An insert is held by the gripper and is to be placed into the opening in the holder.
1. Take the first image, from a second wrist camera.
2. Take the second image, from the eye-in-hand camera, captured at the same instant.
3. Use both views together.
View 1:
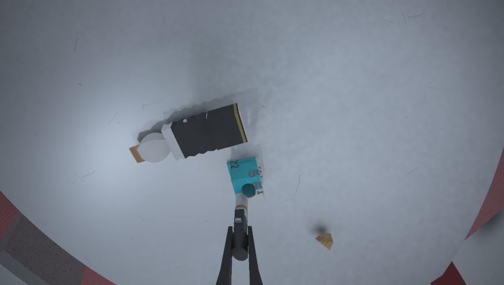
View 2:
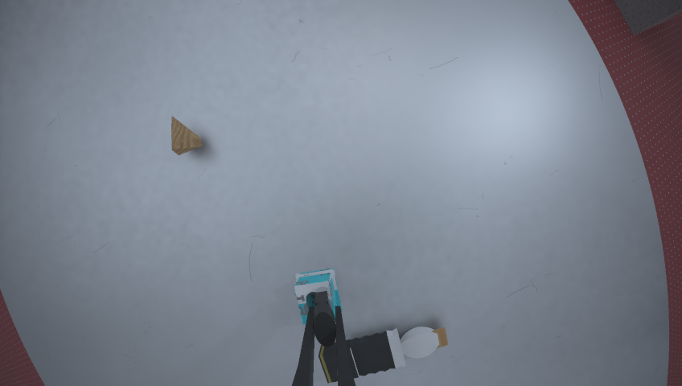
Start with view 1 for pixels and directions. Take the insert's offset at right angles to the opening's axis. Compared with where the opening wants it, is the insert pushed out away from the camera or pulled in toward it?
Pushed out

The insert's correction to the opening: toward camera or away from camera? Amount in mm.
Toward camera, 5 mm.

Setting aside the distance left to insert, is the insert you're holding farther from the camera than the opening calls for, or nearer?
Farther

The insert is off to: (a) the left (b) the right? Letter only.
a

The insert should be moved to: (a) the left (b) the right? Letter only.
b

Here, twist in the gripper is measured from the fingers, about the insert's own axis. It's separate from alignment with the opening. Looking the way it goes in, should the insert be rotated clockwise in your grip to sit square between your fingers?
Yes

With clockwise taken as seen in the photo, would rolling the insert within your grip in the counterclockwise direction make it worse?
Yes

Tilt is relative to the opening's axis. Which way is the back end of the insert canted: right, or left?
It's canted left.

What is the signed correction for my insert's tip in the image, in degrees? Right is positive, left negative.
-6.9°

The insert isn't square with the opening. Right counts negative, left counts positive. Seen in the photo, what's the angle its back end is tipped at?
6.9°
